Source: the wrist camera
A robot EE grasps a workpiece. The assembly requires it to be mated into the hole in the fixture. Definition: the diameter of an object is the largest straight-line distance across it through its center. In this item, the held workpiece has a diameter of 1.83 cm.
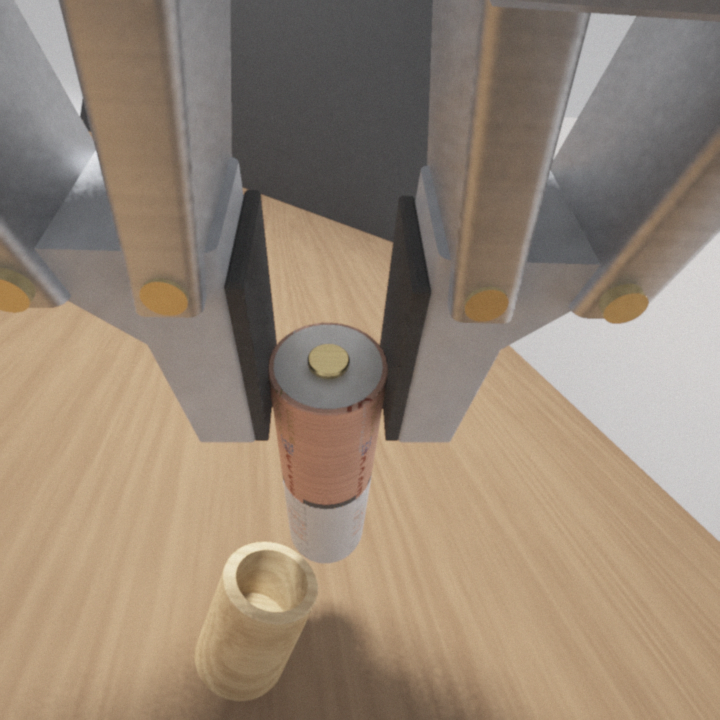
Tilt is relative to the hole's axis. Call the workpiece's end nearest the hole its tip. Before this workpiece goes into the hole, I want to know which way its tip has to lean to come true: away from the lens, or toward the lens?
Toward the lens
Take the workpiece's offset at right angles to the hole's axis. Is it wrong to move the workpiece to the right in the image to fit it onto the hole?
Yes
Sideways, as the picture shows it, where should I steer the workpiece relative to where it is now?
Further left
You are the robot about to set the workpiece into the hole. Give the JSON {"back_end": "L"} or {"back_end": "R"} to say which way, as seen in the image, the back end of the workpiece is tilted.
{"back_end": "L"}
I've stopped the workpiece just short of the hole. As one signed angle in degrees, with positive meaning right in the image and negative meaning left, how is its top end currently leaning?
-10°
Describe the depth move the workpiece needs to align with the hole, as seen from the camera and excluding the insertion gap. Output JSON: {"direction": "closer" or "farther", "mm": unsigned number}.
{"direction": "closer", "mm": 5.4}
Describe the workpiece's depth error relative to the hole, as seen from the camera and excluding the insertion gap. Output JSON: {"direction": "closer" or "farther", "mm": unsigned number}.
{"direction": "farther", "mm": 5.4}
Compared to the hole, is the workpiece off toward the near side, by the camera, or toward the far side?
Toward the far side, 5.4 mm.
